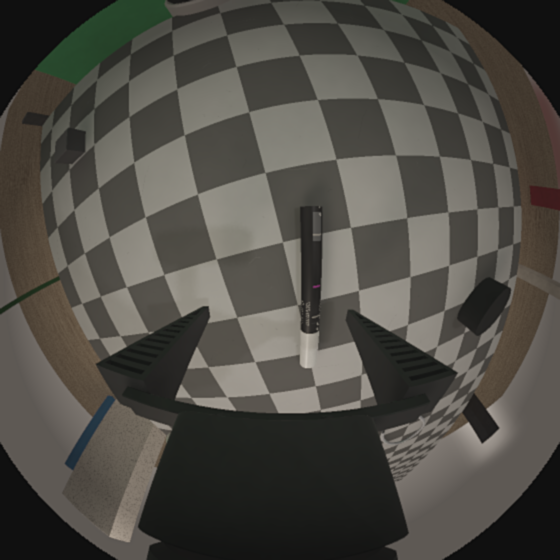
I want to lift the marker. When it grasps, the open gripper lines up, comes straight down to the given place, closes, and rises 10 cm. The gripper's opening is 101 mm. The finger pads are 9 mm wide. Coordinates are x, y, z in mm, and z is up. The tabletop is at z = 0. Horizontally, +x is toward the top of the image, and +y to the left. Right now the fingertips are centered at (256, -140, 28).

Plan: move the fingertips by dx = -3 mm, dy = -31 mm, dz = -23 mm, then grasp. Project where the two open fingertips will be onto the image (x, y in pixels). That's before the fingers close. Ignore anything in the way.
(254, 302) and (370, 303)

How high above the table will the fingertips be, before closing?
5 mm

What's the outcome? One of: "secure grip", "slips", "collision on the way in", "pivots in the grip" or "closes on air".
secure grip

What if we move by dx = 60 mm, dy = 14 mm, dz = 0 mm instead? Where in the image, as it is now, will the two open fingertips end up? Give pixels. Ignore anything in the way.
(181, 230) and (335, 231)
